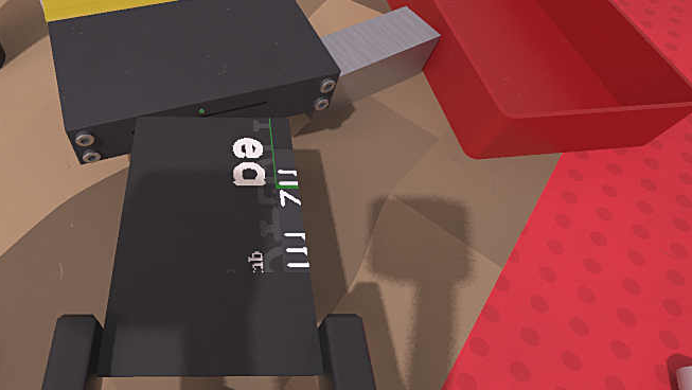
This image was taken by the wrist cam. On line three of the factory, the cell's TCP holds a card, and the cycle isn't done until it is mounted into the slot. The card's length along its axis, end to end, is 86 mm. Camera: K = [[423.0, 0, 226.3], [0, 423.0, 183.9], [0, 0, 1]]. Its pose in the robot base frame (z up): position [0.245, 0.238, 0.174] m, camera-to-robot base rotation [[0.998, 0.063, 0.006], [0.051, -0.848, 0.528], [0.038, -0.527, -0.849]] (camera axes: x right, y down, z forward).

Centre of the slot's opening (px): (201, 117)
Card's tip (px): (213, 117)
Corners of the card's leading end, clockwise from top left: (141, 115), (284, 118), (284, 119), (141, 117)
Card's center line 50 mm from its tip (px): (212, 241)
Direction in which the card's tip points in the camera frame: [-0.01, -0.81, 0.59]
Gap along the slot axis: 10.9 mm
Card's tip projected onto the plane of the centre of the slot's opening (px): (204, 96)

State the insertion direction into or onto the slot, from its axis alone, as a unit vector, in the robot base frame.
[-0.36, 0.93, 0.00]

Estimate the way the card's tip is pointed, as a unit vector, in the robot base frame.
[-0.06, 1.00, -0.08]

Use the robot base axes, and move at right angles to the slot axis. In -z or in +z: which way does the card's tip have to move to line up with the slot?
-z

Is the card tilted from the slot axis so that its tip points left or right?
Right

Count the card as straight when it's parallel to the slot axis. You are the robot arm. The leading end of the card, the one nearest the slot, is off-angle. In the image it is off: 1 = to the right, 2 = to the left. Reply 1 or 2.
1

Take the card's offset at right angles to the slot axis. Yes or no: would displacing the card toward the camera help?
No

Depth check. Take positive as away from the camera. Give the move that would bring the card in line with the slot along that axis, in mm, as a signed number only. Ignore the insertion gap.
+11.0

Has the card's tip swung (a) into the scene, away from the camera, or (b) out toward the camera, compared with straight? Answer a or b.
a

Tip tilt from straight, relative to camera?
9° away from the camera.

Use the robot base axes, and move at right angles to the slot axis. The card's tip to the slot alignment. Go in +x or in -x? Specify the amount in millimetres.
-x, 1.1 mm
